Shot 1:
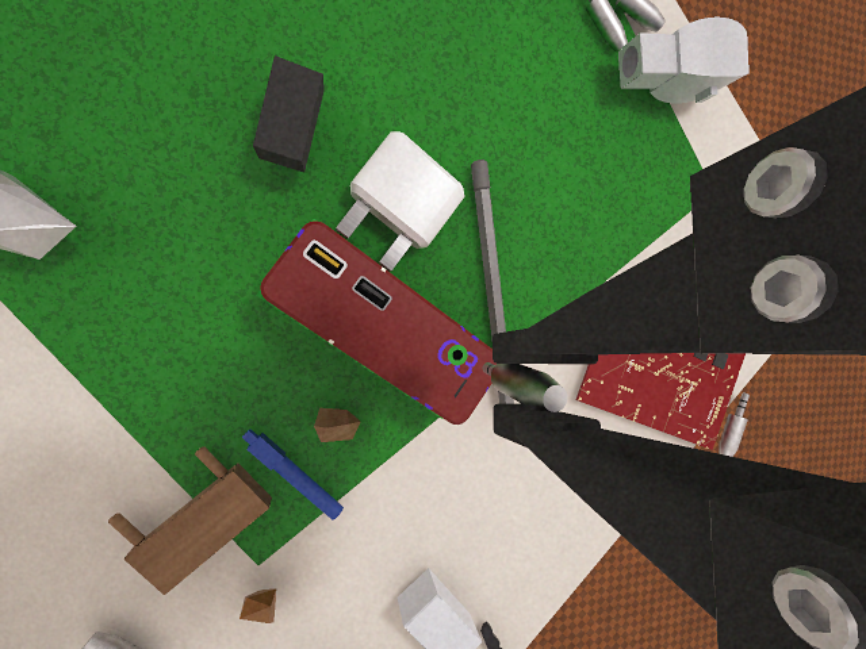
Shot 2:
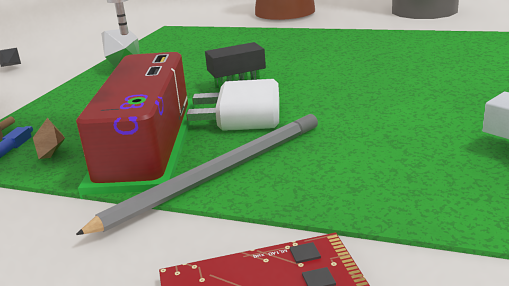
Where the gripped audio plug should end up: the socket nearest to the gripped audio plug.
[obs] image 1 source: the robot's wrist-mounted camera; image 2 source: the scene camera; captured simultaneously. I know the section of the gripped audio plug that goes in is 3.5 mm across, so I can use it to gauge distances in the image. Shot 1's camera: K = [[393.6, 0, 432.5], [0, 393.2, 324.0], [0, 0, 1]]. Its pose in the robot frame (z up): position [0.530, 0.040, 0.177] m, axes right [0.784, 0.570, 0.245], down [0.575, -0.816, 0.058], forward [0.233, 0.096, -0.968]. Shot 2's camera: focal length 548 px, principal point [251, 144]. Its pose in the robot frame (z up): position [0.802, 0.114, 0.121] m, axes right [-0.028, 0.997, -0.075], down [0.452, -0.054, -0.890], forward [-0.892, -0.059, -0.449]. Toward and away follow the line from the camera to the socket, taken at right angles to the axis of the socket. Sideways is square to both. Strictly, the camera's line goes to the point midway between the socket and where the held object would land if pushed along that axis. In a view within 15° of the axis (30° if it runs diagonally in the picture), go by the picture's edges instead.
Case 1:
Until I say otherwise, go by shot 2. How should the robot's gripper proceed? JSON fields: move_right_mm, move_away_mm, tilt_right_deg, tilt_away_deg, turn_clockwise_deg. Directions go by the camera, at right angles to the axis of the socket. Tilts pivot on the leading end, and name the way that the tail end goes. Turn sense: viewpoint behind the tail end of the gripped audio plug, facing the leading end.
{"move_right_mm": -0.1, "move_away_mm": 0.0, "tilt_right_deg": 0, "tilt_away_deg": 0, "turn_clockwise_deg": 0}
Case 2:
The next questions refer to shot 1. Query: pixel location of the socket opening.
[457, 355]
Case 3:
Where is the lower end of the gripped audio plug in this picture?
[487, 367]
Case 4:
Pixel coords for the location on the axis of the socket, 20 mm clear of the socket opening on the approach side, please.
[475, 363]
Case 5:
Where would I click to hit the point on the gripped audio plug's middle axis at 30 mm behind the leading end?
[534, 389]
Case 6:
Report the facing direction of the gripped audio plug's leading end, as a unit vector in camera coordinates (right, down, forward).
[-0.24, -0.06, 0.97]
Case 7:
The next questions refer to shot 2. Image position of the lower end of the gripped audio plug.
[124, 34]
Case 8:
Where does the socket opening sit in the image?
[136, 100]
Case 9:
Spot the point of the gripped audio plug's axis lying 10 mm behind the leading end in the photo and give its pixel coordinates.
[120, 10]
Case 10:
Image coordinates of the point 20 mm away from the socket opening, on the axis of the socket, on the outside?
[128, 57]
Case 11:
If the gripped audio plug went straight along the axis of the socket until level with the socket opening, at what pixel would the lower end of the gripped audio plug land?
[136, 100]
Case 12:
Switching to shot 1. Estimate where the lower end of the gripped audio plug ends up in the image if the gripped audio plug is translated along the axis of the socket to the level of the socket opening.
[457, 354]
